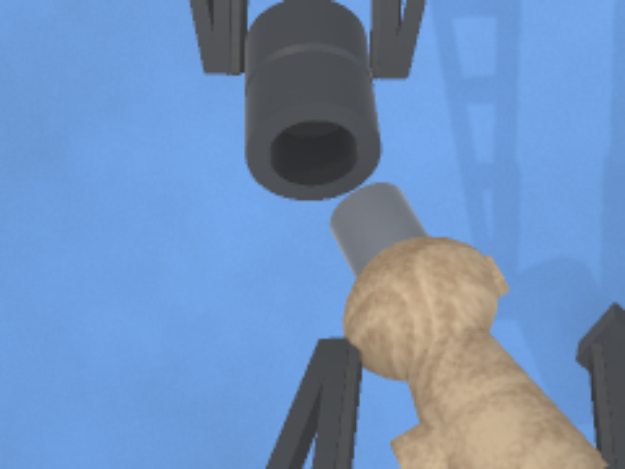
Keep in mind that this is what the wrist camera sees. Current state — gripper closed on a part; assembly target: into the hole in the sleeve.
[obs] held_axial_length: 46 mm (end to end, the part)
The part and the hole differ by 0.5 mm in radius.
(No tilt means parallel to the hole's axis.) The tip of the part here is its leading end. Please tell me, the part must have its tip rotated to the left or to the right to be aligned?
To the right.
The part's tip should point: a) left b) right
b
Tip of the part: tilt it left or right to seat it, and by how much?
Right by 19.5°
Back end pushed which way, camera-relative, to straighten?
Toward the camera.
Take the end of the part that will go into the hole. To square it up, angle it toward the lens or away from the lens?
Away from the lens
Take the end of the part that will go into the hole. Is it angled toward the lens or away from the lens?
Toward the lens
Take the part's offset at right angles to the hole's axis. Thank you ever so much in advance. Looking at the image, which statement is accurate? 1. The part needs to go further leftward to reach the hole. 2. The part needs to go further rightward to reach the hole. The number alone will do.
1
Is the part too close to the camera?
No.
